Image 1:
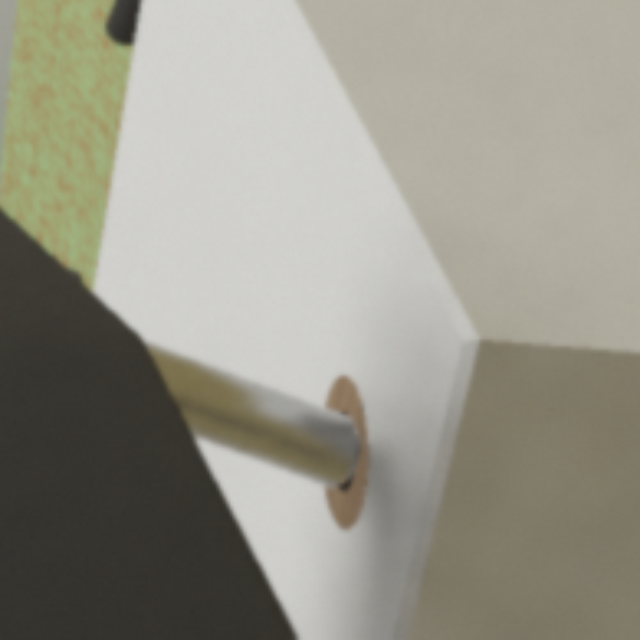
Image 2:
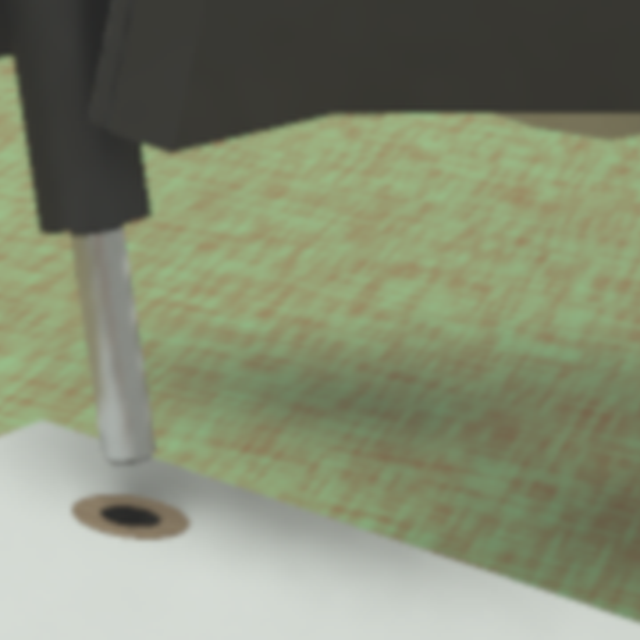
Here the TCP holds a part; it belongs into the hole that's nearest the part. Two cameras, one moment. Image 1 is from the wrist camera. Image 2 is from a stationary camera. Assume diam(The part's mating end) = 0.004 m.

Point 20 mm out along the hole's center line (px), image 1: [3, 424]
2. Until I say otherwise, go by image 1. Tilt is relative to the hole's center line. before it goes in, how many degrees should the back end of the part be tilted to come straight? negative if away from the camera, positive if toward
-10°
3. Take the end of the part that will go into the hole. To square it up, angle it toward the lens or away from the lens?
Toward the lens
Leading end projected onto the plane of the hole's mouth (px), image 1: [381, 458]
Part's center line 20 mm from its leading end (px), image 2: [91, 195]
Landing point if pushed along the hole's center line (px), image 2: [127, 485]
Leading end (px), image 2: [130, 461]
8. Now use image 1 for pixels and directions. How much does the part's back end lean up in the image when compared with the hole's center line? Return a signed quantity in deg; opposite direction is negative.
+15
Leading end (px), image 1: [347, 455]
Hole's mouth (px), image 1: [344, 451]
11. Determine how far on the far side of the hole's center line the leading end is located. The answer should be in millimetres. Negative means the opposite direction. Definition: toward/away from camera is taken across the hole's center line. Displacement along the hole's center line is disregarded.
-6
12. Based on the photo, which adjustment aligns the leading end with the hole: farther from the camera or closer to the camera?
Farther
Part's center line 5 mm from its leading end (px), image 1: [266, 424]
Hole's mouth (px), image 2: [130, 516]
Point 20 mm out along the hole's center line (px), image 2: [165, 252]
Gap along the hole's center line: 2 mm
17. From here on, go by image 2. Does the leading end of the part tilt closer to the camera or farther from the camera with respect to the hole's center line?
Closer
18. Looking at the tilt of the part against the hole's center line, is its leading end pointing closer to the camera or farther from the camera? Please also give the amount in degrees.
8° closer
